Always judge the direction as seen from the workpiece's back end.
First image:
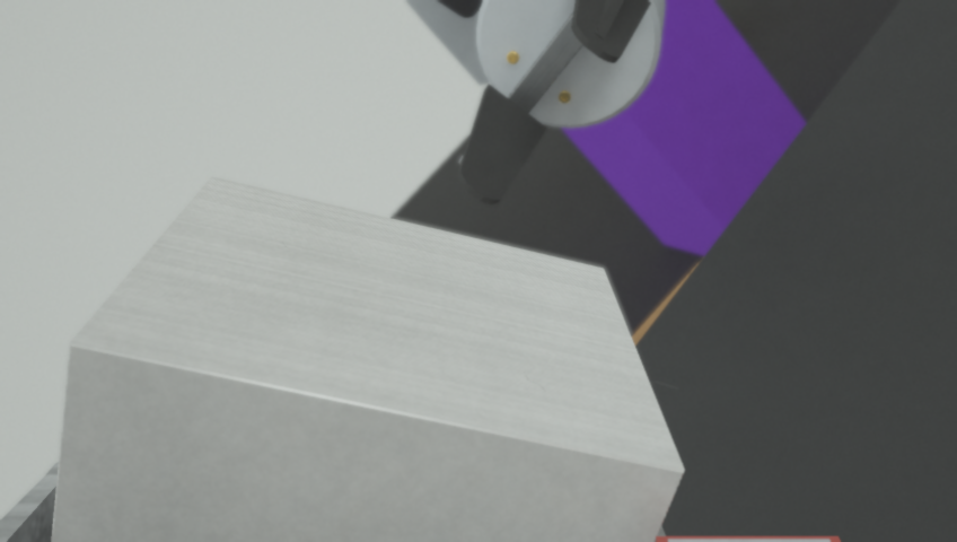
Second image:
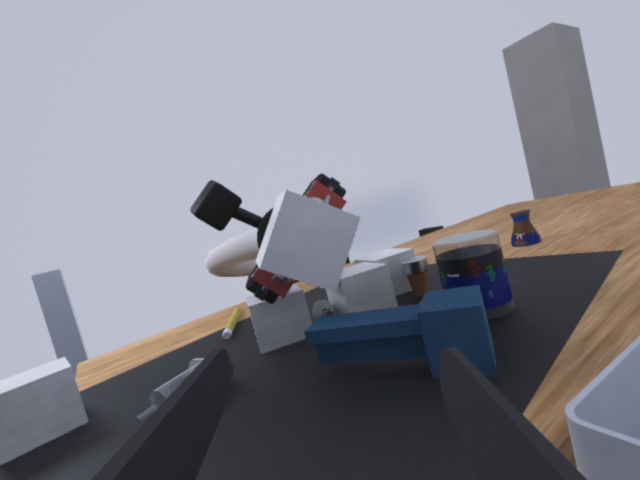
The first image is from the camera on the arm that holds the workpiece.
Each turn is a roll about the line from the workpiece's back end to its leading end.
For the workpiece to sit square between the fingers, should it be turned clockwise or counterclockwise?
Counterclockwise
